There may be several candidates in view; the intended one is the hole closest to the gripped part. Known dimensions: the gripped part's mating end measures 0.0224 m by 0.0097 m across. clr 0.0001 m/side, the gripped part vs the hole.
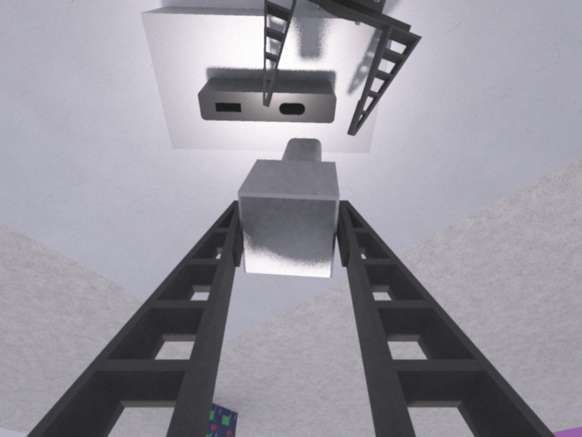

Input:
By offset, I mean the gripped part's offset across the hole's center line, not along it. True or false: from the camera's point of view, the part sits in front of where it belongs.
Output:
True
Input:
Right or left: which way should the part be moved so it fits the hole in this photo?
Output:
left
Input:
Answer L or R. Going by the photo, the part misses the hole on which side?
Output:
R
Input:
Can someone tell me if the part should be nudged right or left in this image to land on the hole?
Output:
It should be nudged left.
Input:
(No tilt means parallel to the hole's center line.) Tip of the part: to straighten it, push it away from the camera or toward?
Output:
Toward
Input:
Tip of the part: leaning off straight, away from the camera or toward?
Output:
Away
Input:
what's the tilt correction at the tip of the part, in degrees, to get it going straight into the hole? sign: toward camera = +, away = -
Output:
+10°
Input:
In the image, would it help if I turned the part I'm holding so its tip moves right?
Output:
No
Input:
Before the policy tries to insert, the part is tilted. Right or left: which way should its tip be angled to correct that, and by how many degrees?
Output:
Left, 4 degrees
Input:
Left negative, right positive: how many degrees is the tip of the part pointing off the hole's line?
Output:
4°
